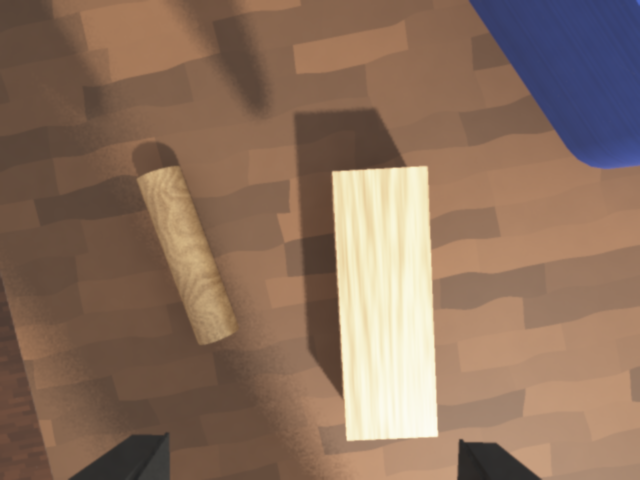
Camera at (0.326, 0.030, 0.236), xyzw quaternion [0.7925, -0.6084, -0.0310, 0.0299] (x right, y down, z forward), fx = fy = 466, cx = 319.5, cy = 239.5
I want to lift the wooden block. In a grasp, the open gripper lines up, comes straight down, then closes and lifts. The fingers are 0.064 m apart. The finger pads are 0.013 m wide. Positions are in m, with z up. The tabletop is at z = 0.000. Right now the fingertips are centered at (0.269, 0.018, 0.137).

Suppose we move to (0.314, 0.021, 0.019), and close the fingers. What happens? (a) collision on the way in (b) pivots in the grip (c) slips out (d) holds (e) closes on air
a
